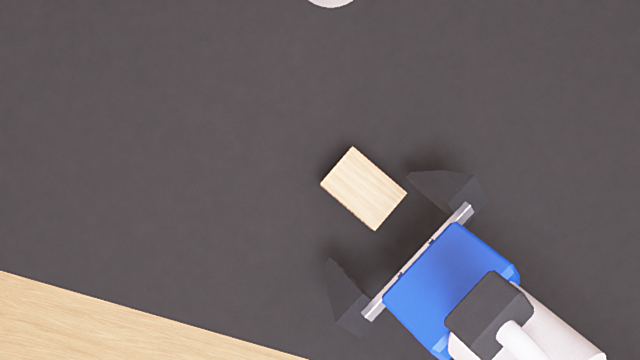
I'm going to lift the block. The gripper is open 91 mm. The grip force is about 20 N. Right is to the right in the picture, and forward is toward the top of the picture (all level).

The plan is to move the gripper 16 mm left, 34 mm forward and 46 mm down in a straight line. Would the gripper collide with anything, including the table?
Yes.
